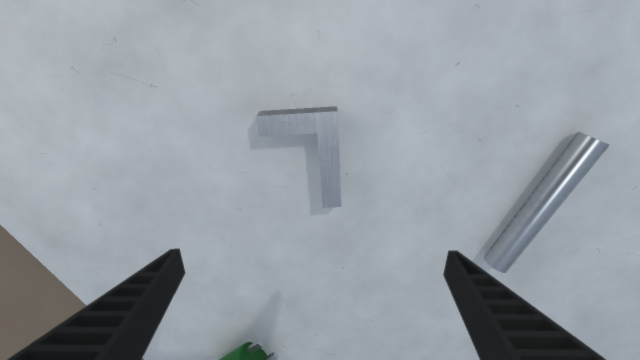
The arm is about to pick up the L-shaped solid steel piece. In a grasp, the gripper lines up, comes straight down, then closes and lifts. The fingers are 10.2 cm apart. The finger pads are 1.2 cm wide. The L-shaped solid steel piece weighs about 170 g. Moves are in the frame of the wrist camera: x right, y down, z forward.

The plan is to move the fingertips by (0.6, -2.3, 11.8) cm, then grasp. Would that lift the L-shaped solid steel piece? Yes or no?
Yes

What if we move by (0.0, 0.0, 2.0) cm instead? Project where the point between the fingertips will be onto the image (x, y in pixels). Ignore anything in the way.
(314, 250)

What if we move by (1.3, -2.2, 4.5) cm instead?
(340, 199)
